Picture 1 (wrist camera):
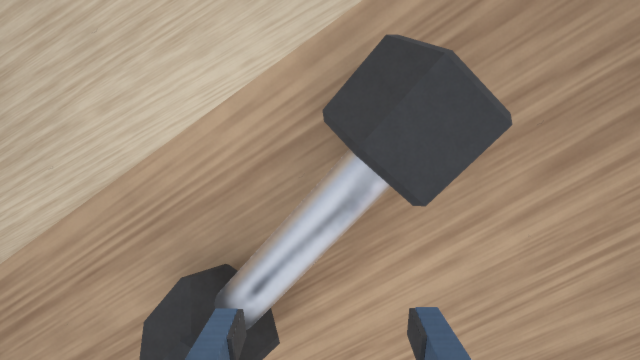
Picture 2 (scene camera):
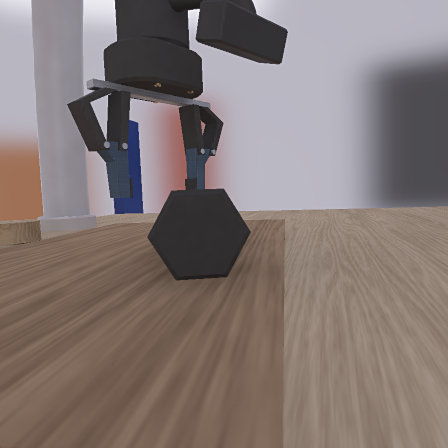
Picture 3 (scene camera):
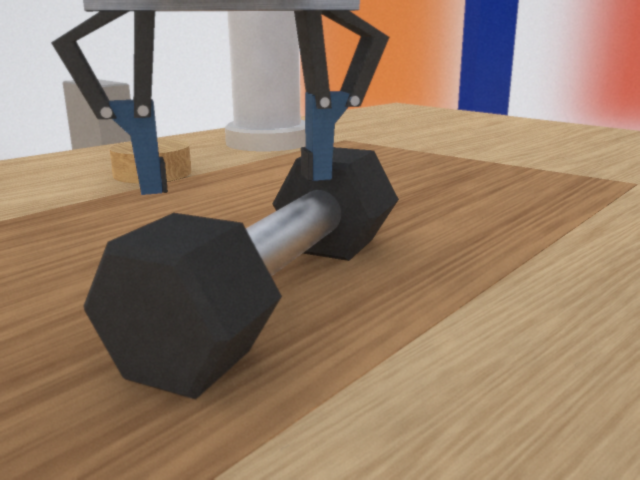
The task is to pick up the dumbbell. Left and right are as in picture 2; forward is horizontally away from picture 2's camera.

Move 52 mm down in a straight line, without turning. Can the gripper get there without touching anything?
No
